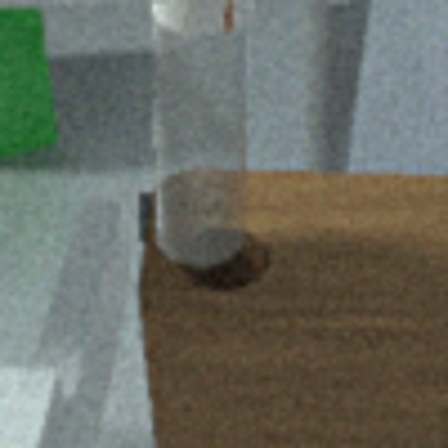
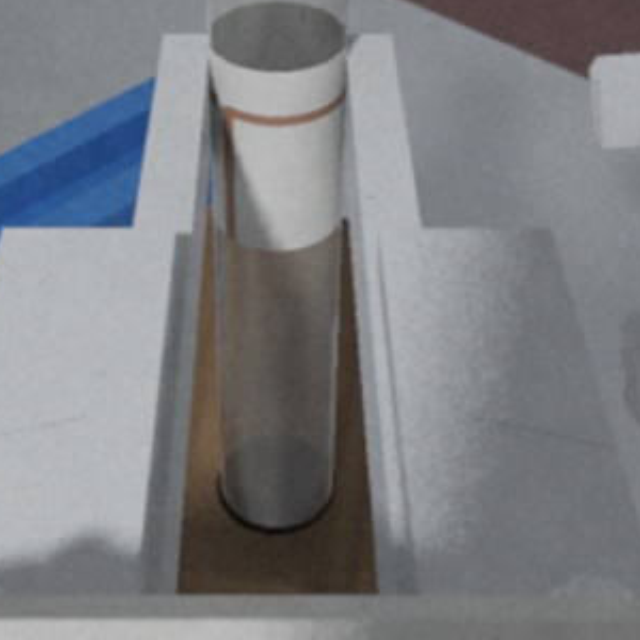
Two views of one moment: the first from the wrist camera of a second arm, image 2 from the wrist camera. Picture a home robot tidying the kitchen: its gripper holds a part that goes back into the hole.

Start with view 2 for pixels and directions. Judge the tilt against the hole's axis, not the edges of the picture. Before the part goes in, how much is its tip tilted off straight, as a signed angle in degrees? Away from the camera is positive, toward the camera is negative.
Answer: -2.0°
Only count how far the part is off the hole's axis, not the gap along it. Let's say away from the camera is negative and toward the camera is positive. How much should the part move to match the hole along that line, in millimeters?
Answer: -4.4 mm
